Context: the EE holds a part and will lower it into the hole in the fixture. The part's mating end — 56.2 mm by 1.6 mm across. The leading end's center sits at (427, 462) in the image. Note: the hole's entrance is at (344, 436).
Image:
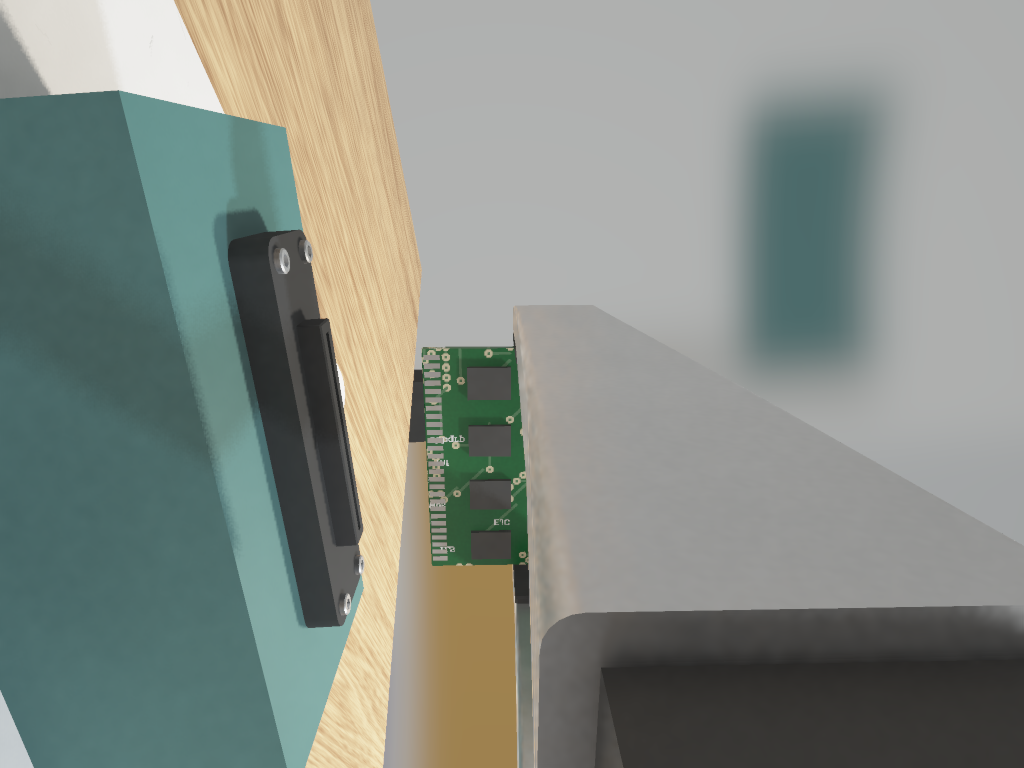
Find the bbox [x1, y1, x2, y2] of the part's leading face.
[421, 350, 432, 563]

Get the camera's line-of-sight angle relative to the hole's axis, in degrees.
74.4 degrees

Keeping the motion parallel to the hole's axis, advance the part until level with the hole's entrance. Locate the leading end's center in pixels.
(325, 469)

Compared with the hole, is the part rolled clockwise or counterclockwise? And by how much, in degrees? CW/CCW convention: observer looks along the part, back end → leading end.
0.0 degrees

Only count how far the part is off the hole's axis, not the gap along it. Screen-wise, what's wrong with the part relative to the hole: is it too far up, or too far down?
It's too far down on the screen.

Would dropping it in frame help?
No

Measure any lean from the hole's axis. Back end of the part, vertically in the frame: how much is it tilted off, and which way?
3.1°, down

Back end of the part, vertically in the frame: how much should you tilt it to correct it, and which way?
3.1°, up

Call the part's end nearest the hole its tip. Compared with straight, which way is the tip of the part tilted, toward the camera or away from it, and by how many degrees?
Toward the camera, 2.2°

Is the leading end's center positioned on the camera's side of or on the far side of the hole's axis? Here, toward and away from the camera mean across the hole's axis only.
Camera's side

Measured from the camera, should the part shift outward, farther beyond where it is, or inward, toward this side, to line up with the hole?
Outward
